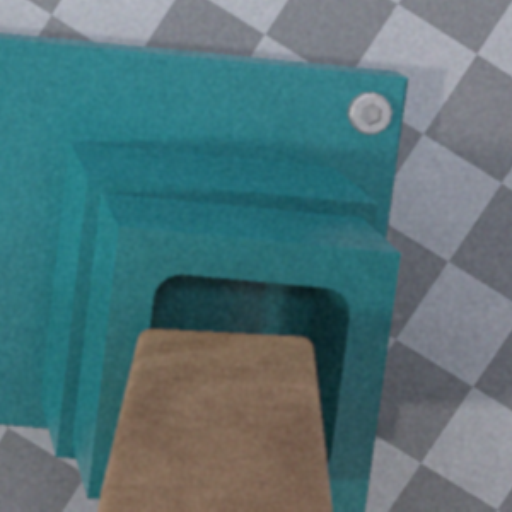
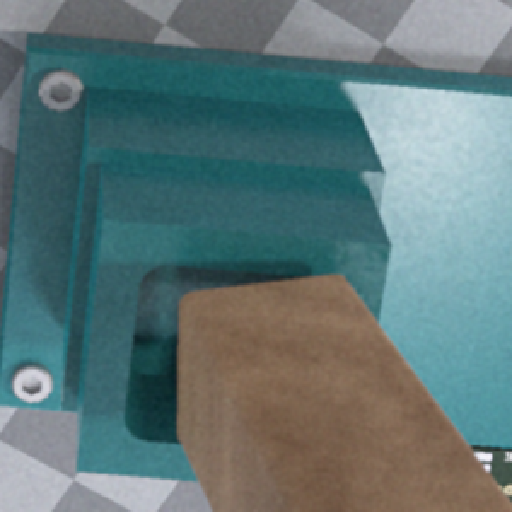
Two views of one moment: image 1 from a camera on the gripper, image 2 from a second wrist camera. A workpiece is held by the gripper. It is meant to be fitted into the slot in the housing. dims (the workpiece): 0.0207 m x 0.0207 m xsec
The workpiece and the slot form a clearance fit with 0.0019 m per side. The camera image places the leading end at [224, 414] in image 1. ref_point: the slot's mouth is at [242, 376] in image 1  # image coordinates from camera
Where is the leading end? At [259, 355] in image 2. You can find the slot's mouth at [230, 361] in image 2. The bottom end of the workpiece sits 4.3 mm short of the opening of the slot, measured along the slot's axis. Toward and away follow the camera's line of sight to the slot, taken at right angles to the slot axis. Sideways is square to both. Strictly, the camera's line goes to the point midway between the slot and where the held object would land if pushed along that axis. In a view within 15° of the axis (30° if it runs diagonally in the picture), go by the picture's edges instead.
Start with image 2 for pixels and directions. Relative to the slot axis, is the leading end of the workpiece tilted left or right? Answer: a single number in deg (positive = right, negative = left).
-12
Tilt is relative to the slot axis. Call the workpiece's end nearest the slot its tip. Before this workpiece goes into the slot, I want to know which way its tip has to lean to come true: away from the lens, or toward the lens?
Away from the lens
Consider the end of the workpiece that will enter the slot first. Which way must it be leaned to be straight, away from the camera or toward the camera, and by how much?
Away from the camera, 4°
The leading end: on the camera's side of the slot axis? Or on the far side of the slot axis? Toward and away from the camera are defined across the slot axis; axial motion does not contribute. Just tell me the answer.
camera's side
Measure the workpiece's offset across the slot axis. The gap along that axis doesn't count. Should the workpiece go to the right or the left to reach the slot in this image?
The left
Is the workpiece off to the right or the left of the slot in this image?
The right
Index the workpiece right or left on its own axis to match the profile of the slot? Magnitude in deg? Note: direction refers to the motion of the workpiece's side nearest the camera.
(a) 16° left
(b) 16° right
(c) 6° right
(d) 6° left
c
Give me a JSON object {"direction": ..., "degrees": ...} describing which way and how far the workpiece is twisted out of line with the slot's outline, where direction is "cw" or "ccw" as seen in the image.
{"direction": "ccw", "degrees": 6}
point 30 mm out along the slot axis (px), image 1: [302, 475]
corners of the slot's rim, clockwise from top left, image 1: [156, 271], [353, 290], [328, 480], [133, 462]
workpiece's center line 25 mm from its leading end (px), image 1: [219, 492]
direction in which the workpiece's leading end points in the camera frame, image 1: [0.20, -0.09, 0.98]
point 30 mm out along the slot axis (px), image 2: [252, 505]
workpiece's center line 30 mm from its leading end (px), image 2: [349, 507]
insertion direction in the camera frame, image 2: [-0.02, -0.30, 0.95]
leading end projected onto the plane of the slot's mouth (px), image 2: [256, 337]
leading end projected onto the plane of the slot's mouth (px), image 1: [217, 401]
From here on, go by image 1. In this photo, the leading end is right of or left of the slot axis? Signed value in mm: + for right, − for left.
-4
